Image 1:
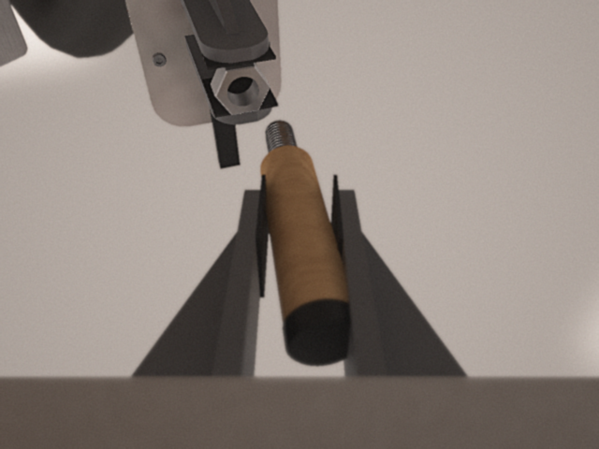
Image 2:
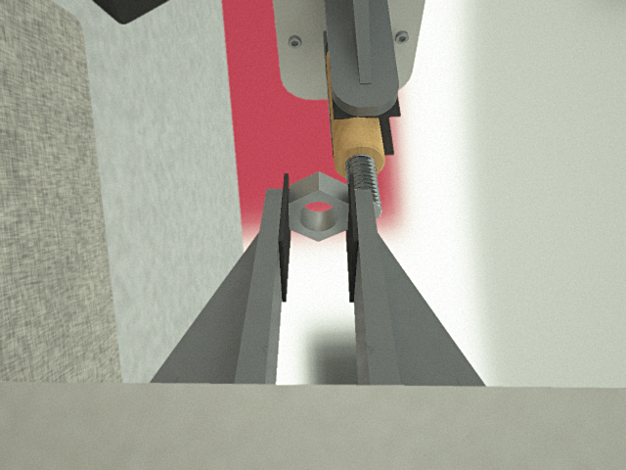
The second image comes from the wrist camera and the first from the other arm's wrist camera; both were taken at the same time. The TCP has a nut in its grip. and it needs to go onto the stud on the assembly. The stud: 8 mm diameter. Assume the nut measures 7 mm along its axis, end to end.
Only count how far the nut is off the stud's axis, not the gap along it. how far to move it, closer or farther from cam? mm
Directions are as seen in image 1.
farther, 12.2 mm

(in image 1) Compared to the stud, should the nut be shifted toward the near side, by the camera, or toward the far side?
Toward the far side, 12.2 mm.

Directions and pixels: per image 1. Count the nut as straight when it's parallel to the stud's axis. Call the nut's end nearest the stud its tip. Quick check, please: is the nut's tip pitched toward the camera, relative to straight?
No

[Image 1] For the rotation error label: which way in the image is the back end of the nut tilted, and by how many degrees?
Left, 9°

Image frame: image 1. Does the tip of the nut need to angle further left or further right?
Further left

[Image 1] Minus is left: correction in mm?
7.5 mm
